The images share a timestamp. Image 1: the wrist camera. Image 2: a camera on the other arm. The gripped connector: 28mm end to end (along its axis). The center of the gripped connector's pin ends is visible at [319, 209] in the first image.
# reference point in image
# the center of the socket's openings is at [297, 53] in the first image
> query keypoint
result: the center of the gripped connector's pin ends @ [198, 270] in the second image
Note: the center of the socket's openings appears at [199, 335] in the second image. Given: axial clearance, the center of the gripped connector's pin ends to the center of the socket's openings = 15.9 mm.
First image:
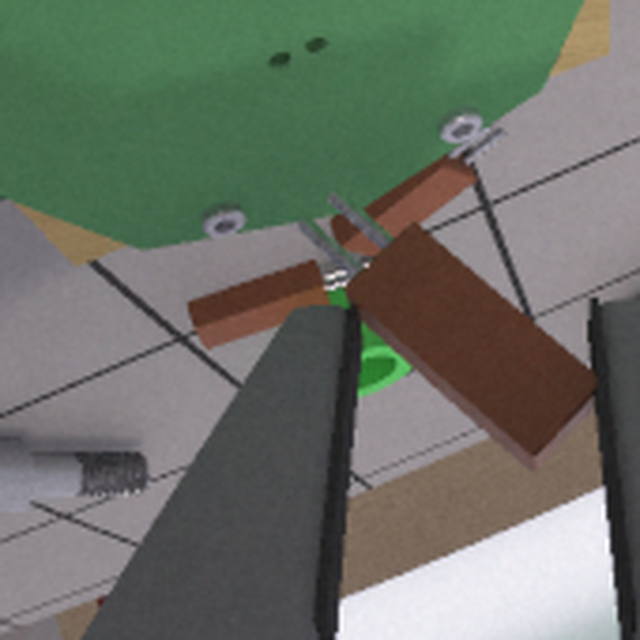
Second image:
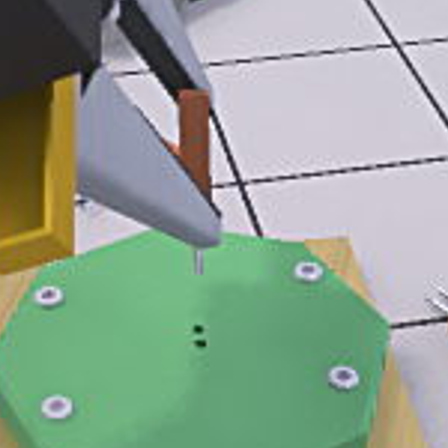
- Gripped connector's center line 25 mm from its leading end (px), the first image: [544, 407]
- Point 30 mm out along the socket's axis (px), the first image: [408, 346]
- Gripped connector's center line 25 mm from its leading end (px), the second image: [193, 108]
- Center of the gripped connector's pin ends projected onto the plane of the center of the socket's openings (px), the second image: [199, 347]
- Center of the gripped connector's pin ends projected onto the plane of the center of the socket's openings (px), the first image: [268, 63]

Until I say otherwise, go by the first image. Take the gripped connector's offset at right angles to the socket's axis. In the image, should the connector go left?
No

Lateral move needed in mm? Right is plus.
3 mm

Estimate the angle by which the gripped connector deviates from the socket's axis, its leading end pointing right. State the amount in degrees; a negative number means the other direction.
-25

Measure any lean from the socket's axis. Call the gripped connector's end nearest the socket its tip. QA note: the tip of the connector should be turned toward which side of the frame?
Right
